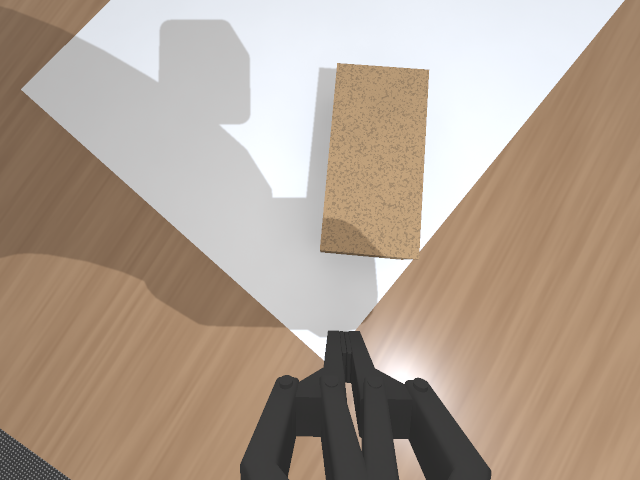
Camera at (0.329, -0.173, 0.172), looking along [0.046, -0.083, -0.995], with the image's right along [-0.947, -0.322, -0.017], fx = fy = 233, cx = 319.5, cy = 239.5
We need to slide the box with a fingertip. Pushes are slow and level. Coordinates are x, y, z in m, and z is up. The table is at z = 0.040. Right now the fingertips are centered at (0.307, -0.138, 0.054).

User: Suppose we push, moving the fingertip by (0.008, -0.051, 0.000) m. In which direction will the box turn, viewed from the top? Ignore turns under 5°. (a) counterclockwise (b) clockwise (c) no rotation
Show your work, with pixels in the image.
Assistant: The push goes from (343, 344) to (359, 241).
In the image, it goes mostly up.
The center of mass is at (371, 167).
The push's line passes through the center of mass.
Pushing up, through the center of mass, slides it with almost no turn.
Answer: c

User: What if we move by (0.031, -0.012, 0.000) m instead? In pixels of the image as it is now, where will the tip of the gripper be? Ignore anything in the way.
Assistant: (292, 299)

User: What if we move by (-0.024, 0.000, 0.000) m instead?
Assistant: (390, 361)

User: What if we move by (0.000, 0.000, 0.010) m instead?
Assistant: (345, 352)

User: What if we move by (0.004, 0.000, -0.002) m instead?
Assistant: (334, 340)
